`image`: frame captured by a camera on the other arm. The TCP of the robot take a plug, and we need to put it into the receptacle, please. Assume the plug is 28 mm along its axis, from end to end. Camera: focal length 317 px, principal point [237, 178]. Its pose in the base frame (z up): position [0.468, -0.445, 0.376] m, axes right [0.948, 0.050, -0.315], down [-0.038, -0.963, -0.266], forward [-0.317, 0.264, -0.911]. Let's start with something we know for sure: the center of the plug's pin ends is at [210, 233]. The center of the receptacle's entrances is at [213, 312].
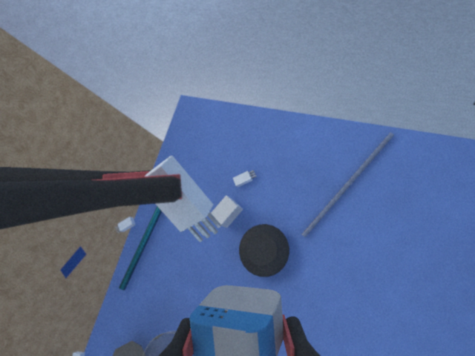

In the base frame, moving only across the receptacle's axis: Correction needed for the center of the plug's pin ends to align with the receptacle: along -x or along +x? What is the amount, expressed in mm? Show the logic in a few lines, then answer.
Move right ≈ -1.6 mm, along [0.91, 0.17, -0.38]
Move to the far side ≈ 0.7 mm, along [-0.42, 0.37, -0.83]
x: -1.6 × 0.91 + 0.7 × -0.42 = -1.8 mm
Answer: 1.8 mm -x
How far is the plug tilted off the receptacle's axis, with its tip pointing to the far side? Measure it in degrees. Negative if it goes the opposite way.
4
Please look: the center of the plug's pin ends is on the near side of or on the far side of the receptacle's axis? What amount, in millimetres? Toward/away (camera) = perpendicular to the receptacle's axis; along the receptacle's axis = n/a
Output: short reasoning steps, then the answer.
Tip at [210, 233], receptacle at [213, 312]
Gap along the axis ≈ 28.7 mm
Pushed straight in, it lands at [218, 313]
Its miss has a component of 1.1 px to the near side
Scale that way ≈ 1.57 px/mm
Offset = 1.1 / 1.57 = 0.7 mm
Answer: 0.7 mm to the near side
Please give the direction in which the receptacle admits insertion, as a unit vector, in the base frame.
[0.00, -0.91, -0.41]
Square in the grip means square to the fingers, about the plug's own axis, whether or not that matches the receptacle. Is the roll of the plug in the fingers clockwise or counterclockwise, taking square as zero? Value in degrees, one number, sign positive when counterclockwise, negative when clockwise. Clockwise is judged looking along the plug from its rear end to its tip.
-30
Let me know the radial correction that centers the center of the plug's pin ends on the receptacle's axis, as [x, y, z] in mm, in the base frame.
[-1.7, 0.0, 0.0]
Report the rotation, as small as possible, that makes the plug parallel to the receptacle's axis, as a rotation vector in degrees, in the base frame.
[-17, 12, -26]
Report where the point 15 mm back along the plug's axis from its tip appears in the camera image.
[181, 200]
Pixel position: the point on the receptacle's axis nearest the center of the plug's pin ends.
[205, 233]
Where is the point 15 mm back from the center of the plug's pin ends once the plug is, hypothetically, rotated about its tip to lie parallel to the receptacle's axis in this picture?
[206, 189]
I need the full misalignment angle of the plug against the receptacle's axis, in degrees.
33
